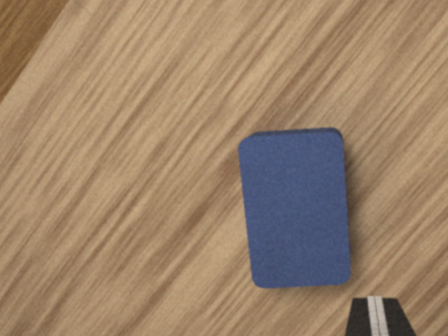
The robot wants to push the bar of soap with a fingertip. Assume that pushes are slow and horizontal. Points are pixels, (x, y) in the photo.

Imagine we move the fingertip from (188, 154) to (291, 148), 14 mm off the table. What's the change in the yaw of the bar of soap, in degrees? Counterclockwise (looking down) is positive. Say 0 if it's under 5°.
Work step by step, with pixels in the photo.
In the photo, it goes mostly right.
The center of mass is at (297, 207).
The push's line passes above the center of mass.
Pushing right, above the center of mass, turns it clockwise.
Answer: -29
